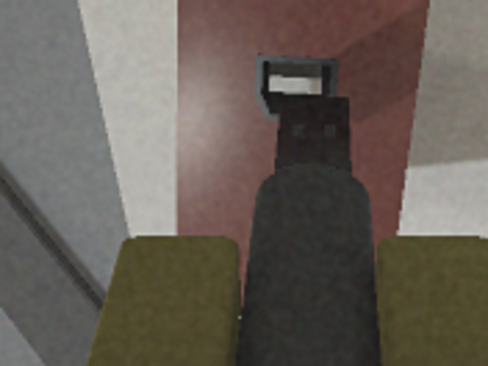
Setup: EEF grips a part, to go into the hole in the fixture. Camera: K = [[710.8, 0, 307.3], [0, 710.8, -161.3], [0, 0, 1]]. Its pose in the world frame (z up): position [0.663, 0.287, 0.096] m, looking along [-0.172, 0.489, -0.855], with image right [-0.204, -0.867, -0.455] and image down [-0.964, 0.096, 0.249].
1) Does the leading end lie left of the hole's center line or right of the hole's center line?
right

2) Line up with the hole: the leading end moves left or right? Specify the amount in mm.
left, 2.4 mm

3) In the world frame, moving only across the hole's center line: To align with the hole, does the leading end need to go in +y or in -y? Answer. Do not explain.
+y

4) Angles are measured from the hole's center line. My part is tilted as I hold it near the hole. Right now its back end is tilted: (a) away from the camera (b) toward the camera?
a

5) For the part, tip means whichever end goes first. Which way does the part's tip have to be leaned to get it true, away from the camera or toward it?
Away

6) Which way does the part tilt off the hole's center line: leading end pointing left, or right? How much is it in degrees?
right, 1.6 degrees

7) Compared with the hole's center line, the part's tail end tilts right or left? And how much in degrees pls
left, 1.6 degrees

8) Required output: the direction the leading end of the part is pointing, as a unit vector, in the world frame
[0.16, 0.40, -0.90]

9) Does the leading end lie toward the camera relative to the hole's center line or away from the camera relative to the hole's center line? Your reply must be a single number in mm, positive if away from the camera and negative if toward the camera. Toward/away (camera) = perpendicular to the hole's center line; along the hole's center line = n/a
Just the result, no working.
2.9

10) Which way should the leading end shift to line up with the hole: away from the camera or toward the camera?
toward

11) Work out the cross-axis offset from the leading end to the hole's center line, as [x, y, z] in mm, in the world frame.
[3.3, 1.3, 1.2]
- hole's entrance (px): (295, 89)
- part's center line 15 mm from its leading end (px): (312, 227)
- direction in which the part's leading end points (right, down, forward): [0.03, -0.34, 0.94]
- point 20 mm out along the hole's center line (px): (291, 226)
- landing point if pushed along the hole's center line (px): (314, 109)
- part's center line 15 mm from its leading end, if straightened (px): (316, 224)
